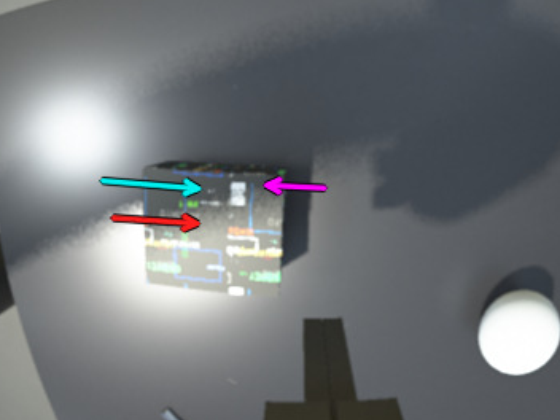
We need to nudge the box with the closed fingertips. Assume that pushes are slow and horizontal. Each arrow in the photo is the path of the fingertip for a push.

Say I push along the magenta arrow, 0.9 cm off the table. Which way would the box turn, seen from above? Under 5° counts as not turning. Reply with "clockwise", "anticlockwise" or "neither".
anticlockwise
